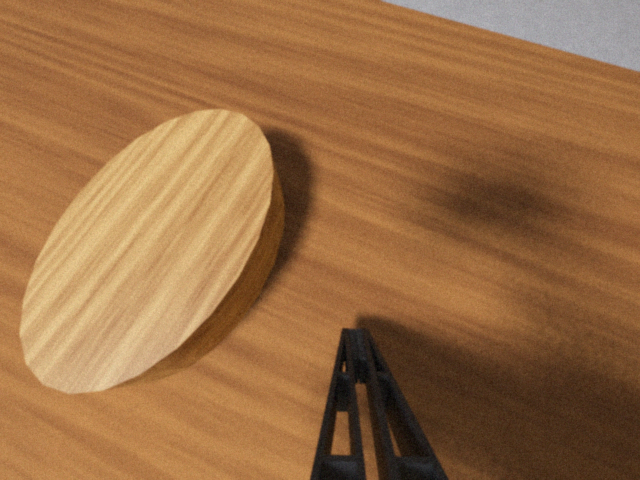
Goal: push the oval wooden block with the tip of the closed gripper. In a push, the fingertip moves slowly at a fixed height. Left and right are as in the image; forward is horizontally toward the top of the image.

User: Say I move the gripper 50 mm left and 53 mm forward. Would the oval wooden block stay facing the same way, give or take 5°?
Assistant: No

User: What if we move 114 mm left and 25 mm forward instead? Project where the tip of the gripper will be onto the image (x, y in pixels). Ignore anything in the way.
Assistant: [80, 278]

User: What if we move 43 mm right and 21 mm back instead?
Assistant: [474, 400]
